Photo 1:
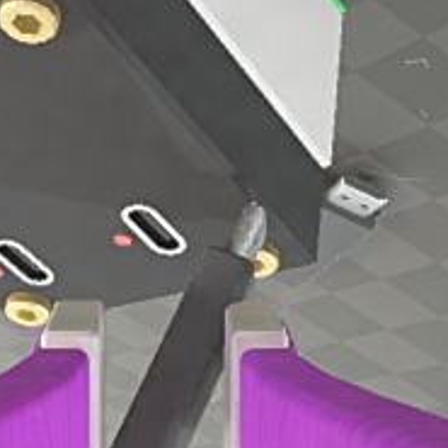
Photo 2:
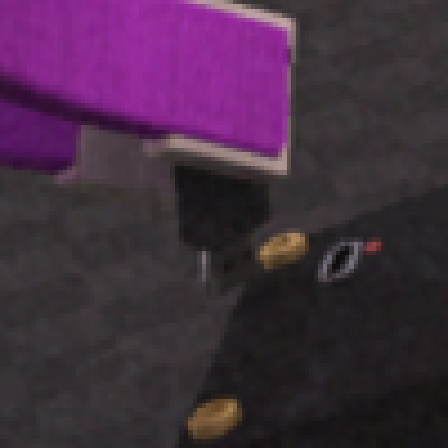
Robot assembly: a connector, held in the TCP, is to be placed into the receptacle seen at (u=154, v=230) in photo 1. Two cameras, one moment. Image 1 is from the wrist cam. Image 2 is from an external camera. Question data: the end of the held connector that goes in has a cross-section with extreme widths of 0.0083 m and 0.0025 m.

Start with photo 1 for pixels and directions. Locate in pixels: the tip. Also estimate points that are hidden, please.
(256, 219)
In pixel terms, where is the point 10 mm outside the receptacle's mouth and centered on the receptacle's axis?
(142, 302)
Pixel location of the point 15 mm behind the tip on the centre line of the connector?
(203, 334)
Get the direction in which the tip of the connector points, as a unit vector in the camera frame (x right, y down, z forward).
[0.41, -0.83, 0.37]
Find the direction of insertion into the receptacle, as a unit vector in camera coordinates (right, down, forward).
[0.13, -0.82, 0.56]
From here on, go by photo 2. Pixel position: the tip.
(232, 284)
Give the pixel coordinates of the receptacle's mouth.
(340, 260)
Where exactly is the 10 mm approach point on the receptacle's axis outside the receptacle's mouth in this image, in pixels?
(306, 189)
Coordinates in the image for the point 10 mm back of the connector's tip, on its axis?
(224, 208)
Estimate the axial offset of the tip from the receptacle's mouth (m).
0.0017
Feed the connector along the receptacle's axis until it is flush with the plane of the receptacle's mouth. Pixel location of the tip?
(238, 296)
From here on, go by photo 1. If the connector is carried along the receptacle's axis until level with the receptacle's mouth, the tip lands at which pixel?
(258, 207)
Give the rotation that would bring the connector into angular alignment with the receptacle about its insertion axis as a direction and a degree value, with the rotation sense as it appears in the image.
anticlockwise 32 deg
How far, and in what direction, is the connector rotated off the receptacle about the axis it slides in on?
32 degrees clockwise
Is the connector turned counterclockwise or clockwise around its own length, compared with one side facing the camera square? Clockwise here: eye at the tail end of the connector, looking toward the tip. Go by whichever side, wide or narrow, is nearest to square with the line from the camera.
counterclockwise
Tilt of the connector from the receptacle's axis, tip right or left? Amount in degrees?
16° right
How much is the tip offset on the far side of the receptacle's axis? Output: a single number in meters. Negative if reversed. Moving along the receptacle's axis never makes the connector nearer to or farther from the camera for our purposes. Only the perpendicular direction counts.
-0.0076
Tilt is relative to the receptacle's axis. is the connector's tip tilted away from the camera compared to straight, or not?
no
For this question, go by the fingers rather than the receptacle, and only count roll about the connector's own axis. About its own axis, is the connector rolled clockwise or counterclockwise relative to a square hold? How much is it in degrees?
3° counterclockwise
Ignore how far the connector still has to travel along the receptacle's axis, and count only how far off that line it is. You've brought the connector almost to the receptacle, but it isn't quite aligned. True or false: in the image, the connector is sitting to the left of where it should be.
False
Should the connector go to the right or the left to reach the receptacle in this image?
The left
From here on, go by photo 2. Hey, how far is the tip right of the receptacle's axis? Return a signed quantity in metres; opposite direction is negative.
-0.0129
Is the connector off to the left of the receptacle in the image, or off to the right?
It's off to the left.
